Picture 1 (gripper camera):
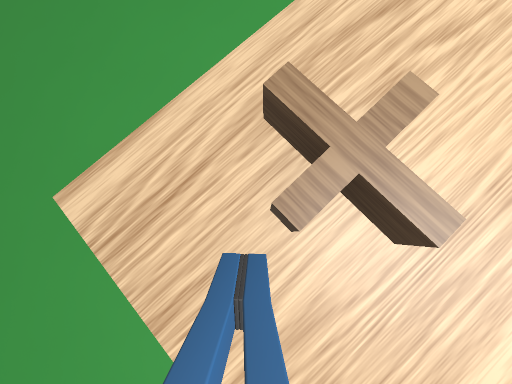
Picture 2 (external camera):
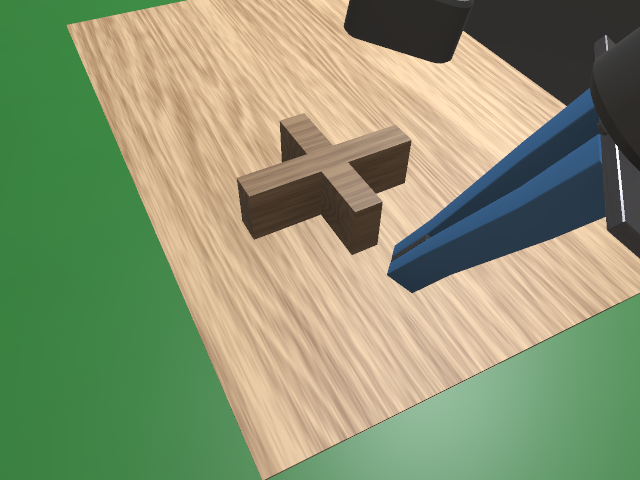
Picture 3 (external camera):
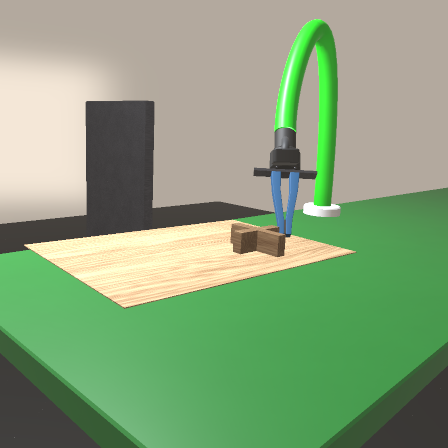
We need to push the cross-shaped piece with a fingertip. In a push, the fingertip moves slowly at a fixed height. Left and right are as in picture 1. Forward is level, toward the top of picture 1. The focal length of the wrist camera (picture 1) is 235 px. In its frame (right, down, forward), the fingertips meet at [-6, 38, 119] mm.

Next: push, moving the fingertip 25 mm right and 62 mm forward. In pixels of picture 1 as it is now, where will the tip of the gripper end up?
[290, 148]

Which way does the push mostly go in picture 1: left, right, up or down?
up

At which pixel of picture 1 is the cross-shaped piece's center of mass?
[344, 158]

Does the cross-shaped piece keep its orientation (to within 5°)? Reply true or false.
false

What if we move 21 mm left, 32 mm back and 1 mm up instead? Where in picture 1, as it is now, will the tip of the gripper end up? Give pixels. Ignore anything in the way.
[200, 337]

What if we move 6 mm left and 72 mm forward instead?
[235, 132]

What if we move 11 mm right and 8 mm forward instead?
[266, 250]

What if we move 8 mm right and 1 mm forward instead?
[260, 264]
